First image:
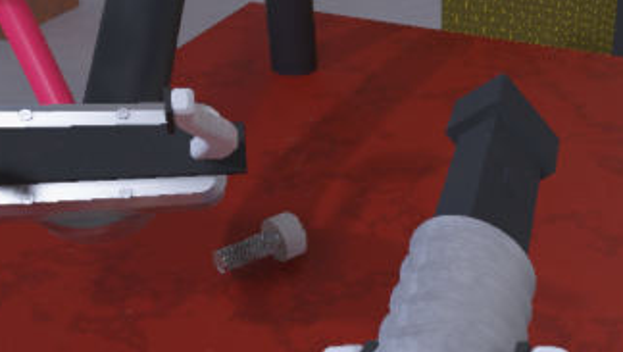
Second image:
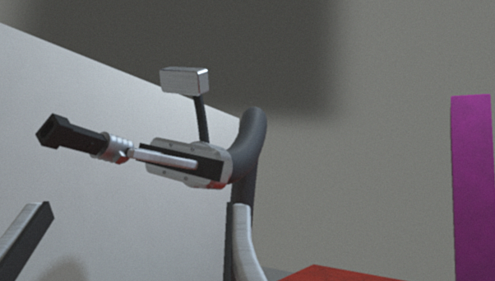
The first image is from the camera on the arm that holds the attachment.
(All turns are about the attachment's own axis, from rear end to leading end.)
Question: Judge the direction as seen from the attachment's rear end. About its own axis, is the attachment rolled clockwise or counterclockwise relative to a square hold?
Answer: Counterclockwise
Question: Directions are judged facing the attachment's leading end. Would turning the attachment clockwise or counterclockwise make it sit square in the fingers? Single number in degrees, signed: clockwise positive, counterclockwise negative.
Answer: -31
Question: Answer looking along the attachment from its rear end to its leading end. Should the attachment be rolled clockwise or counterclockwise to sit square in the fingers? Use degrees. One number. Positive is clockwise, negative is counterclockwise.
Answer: 31
